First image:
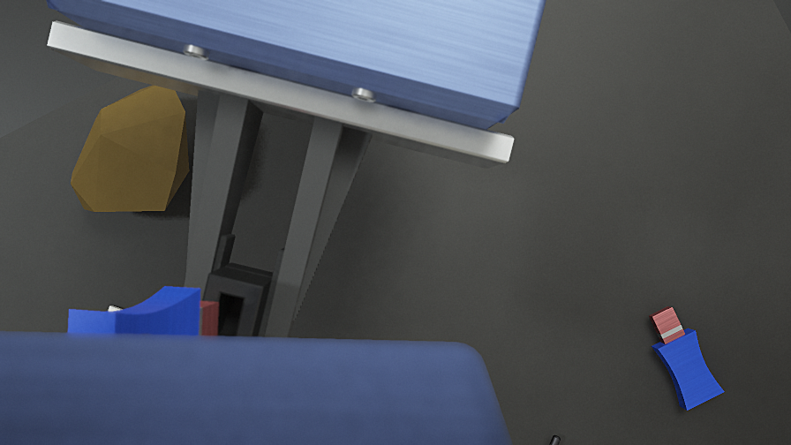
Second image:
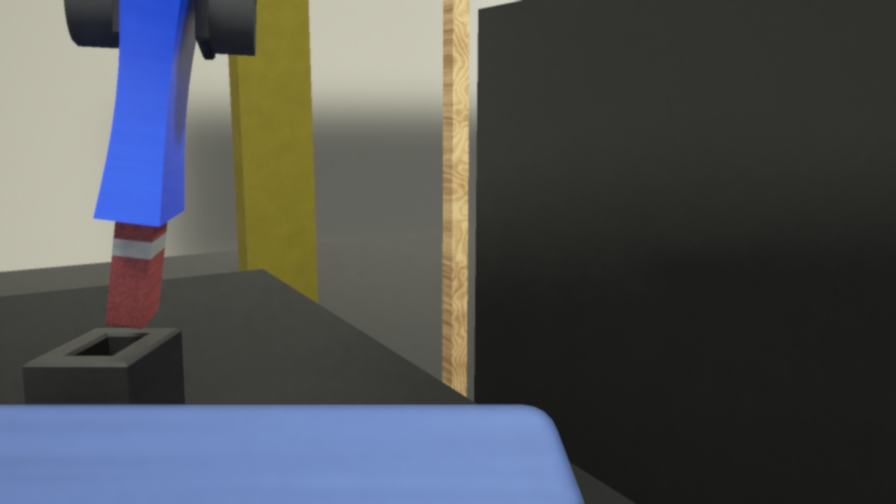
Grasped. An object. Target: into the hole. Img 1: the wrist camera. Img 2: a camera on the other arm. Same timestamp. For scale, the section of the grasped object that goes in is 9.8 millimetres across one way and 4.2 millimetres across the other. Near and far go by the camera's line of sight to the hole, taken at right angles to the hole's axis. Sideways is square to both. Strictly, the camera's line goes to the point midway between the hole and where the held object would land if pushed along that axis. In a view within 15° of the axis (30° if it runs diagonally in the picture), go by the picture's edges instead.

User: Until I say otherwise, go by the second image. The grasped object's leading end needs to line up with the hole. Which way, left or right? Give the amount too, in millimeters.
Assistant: Left, 3 mm
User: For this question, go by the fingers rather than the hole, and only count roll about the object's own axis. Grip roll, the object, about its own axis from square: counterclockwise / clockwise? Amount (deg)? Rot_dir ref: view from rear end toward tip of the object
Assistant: Clockwise, 1°
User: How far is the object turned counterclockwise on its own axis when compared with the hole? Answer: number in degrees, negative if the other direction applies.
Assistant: +11
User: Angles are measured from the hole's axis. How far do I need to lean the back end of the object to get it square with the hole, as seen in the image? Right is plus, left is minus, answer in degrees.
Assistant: -8°
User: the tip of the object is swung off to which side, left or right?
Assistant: left
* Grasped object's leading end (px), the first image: (208, 324)
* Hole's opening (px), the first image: (226, 320)
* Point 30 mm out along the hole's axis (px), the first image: (184, 356)
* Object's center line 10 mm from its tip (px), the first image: (187, 333)
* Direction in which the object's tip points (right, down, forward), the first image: [0.11, -0.01, 0.99]
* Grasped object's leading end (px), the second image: (133, 318)
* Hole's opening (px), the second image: (109, 343)
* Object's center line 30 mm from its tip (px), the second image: (157, 72)
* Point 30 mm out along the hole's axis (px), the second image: (93, 94)
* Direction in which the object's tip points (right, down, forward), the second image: [-0.15, 0.98, 0.13]
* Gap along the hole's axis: 3 mm
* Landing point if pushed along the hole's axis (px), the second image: (134, 341)
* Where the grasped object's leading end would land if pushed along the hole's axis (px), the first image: (211, 322)
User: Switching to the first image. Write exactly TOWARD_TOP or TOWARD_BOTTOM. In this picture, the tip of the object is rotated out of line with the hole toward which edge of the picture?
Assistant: TOWARD_BOTTOM
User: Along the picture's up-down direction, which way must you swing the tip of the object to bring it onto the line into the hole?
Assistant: Upward
